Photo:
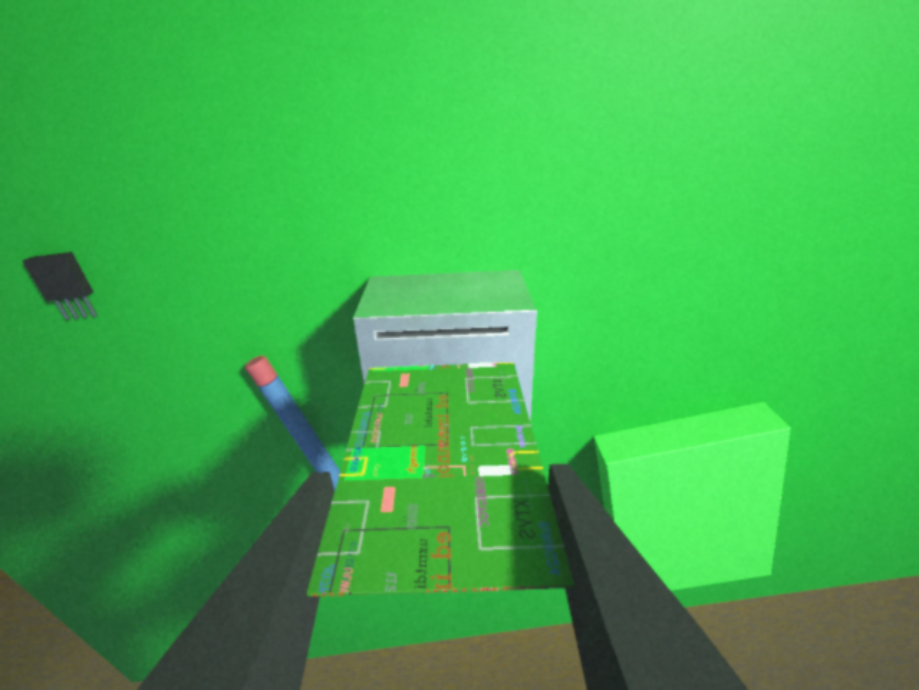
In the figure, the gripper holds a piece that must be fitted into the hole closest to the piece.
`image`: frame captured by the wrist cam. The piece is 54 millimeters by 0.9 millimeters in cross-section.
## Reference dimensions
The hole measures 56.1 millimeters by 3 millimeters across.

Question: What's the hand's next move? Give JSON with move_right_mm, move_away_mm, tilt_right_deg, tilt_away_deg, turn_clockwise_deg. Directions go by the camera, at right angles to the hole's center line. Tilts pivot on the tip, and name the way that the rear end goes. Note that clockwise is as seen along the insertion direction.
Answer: {"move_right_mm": -0.1, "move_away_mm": -0.1, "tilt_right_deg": 0, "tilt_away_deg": 0, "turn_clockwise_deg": 0}
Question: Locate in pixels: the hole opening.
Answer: (441, 333)
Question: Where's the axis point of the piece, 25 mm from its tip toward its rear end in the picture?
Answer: (441, 406)
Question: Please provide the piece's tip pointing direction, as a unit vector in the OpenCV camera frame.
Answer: [0.00, -0.48, 0.88]
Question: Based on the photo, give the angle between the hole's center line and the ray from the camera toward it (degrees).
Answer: 28°
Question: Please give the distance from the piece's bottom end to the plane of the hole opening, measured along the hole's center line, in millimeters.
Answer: 26 mm
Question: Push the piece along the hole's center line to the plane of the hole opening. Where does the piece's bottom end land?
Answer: (441, 333)
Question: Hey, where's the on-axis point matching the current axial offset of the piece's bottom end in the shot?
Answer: (441, 365)
